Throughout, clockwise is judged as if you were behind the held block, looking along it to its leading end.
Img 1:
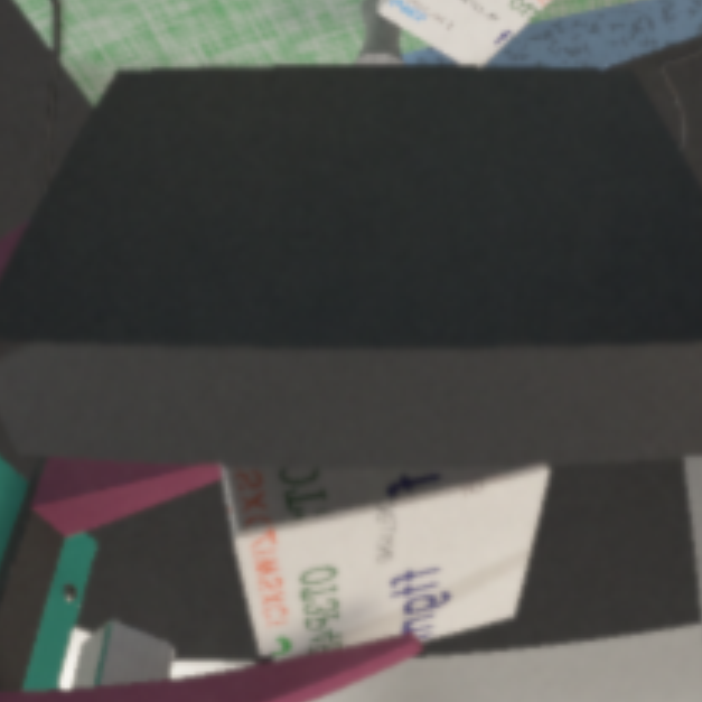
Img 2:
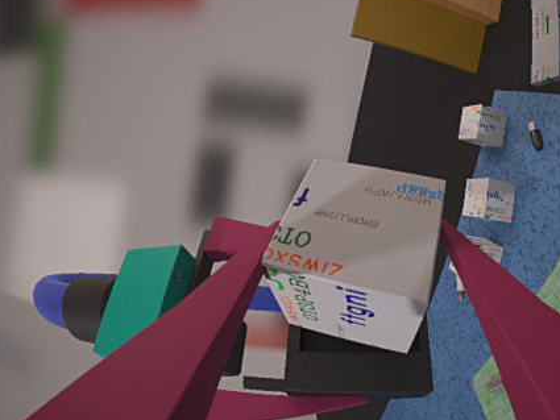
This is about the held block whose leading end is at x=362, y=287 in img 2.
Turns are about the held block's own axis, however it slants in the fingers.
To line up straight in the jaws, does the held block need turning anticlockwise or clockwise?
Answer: anticlockwise
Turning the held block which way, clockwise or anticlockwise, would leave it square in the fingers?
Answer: anticlockwise
